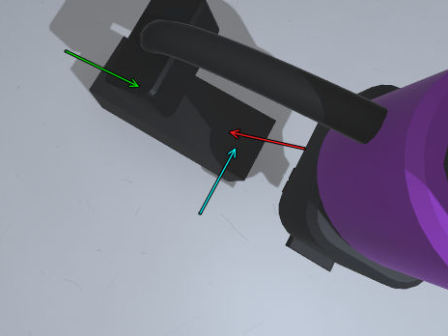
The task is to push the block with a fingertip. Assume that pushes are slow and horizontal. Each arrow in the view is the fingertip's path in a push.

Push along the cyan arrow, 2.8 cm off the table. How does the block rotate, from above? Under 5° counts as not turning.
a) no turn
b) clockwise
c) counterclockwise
c

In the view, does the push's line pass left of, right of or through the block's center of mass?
Right of it

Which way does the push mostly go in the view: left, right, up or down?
up

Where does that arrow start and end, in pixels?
From (200, 213) to (235, 149)
